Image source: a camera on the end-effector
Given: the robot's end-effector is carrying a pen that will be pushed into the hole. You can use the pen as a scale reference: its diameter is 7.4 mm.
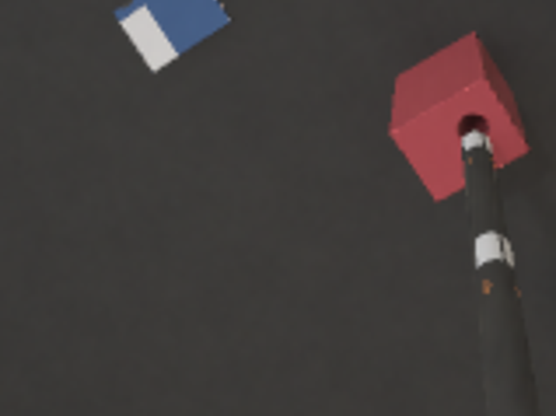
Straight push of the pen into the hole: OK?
Yes. It's lined up and straight, so slide it straight in.
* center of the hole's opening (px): (473, 129)
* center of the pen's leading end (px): (473, 130)
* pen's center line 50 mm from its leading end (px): (486, 215)
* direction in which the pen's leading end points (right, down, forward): [0.00, -0.47, 0.89]
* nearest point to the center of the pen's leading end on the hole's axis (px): (473, 129)
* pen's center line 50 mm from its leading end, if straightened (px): (485, 215)
